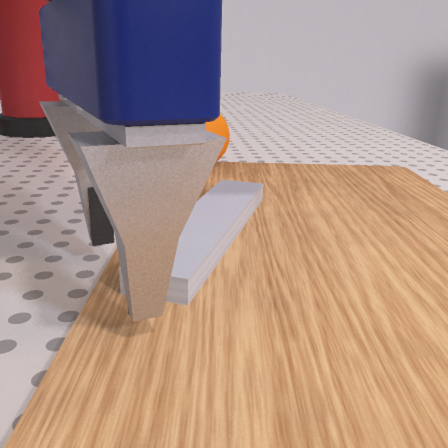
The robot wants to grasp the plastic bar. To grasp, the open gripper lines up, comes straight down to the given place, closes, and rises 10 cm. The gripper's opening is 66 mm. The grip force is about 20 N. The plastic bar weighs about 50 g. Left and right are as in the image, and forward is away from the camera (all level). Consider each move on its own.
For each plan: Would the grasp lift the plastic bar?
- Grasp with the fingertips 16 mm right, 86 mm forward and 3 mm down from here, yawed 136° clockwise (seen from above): No.
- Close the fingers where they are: No.
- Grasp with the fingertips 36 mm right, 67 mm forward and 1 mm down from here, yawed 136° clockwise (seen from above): Yes.
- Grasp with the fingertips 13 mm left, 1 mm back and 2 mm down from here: No.
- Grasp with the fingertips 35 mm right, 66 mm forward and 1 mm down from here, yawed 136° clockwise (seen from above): Yes.
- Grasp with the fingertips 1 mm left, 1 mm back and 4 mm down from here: No.
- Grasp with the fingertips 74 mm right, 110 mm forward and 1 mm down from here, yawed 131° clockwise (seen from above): No.
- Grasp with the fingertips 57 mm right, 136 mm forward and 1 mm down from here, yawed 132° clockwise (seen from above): Yes.
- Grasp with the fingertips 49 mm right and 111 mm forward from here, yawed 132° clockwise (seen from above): Yes.
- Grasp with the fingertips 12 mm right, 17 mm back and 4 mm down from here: No.
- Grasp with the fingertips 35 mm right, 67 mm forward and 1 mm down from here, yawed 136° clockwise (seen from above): Yes.
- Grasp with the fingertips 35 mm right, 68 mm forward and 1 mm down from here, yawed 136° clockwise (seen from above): Yes.
